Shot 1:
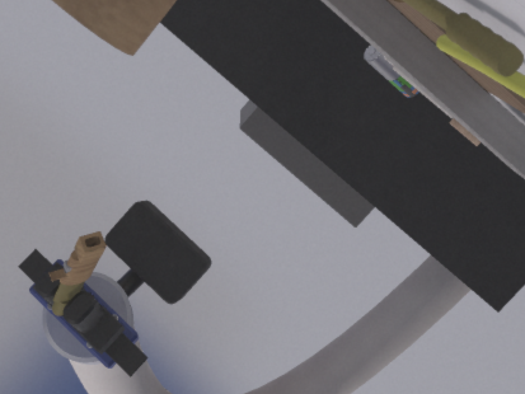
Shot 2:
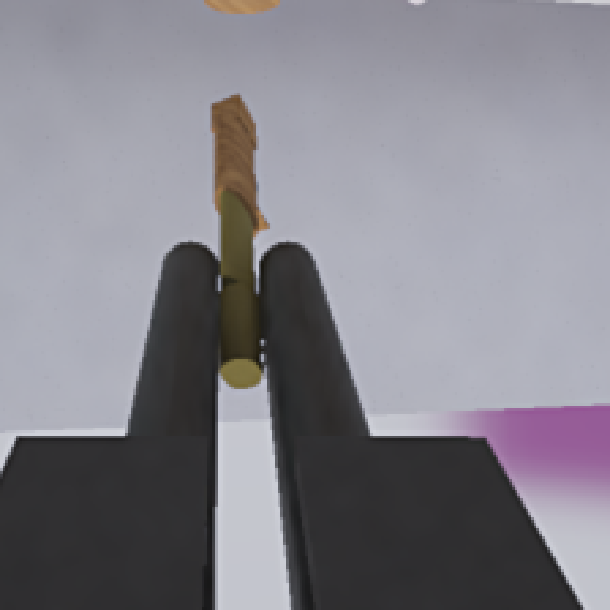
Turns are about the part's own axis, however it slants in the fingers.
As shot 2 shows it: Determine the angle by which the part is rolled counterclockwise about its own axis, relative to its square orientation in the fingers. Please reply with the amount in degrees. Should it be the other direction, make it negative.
+25.8
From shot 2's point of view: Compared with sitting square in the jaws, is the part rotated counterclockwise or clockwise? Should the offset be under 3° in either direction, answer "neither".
counterclockwise
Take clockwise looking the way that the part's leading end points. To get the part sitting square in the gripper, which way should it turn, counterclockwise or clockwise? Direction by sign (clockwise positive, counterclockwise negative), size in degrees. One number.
+25.8
